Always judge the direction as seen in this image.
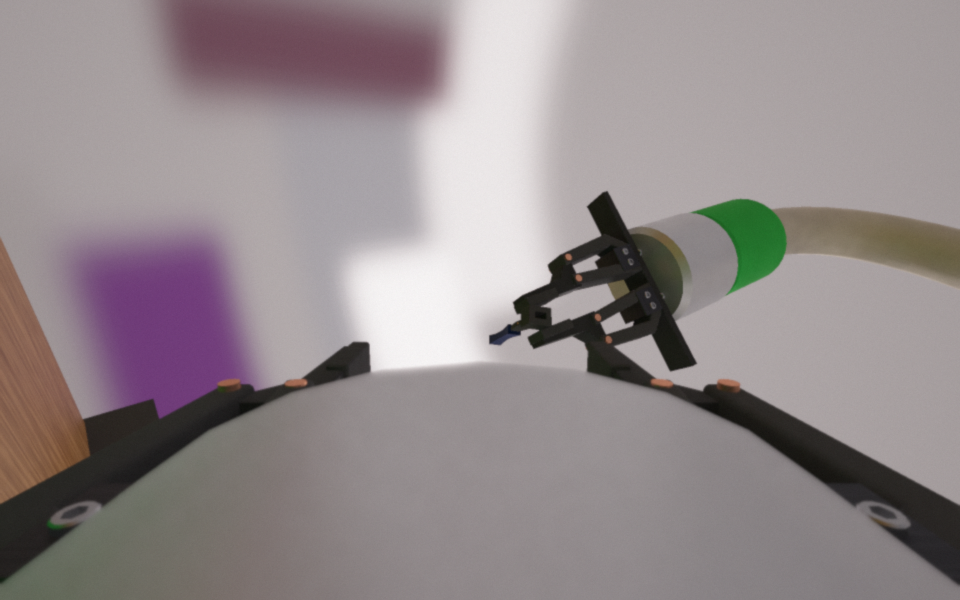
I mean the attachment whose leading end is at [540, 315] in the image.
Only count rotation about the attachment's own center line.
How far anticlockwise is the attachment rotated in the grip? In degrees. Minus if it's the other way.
-26
